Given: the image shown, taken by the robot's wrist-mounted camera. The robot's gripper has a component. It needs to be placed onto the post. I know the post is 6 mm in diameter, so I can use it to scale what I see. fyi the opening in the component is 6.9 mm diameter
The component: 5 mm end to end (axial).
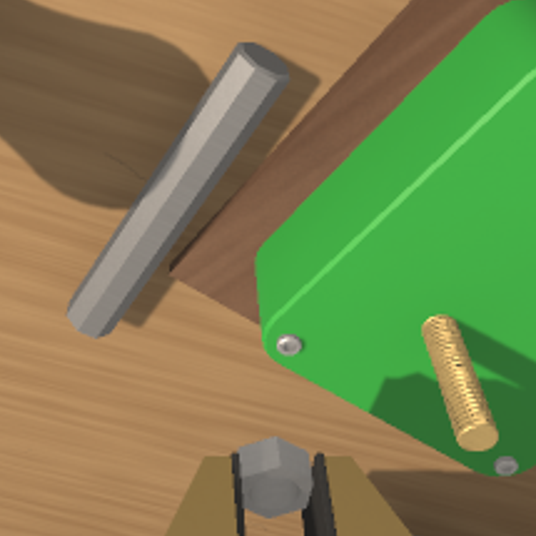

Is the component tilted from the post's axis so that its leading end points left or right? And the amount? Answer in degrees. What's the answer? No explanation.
Left, 2.3 degrees
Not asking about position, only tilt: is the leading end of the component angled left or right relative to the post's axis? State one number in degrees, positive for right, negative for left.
-2.3
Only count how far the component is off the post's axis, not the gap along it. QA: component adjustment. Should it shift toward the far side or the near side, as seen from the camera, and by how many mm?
Far side, 9.9 mm
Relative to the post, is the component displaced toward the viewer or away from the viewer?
Toward the viewer
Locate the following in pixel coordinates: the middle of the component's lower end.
[269, 461]
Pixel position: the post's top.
[478, 439]
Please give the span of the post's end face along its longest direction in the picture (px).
42 px
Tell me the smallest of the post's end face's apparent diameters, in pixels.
26 px
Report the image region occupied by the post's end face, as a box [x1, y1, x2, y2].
[457, 425, 499, 452]
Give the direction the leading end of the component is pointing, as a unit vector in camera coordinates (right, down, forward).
[0.00, -0.53, 0.85]
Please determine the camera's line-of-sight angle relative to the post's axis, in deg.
52.6 degrees
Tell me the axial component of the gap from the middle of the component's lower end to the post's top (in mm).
6.3 mm
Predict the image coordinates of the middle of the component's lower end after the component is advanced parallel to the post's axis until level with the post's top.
[266, 424]
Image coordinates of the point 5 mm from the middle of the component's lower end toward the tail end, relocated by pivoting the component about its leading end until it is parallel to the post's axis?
[272, 492]
